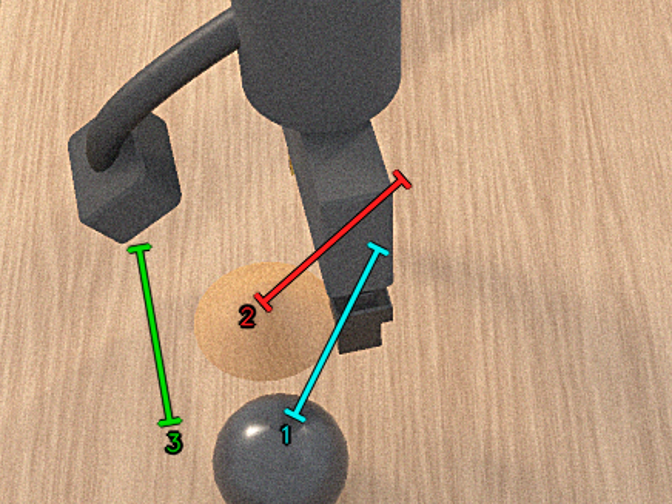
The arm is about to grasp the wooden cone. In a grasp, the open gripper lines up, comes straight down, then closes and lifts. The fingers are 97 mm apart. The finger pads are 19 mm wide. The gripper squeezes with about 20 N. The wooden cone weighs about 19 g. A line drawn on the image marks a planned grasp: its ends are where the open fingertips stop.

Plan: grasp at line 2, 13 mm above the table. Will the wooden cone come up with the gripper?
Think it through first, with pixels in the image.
Open fingertips: [263, 302] and [402, 179]
Way in: a finger hits the wooden cone at [253, 285].
Answer: No
